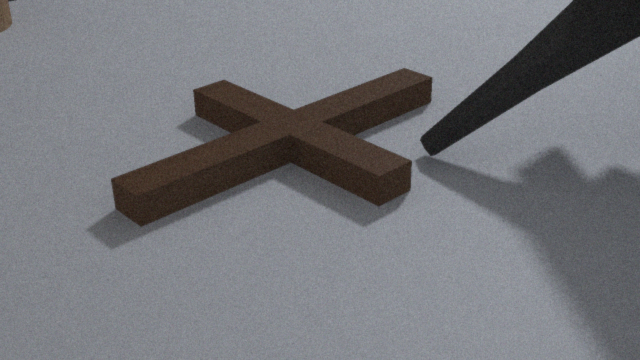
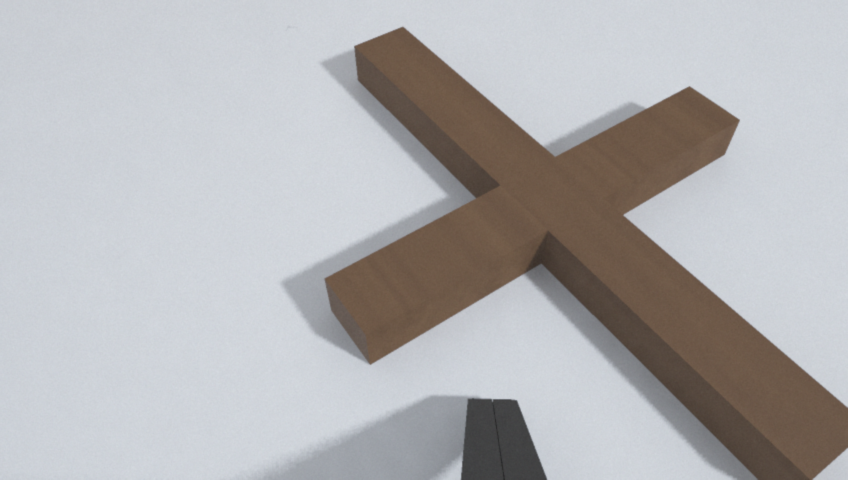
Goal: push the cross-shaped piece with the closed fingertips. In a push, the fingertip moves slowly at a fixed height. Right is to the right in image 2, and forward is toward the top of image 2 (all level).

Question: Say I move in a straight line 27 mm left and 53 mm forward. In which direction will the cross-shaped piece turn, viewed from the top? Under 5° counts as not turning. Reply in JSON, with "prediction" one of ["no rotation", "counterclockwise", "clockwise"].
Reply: {"prediction": "clockwise"}
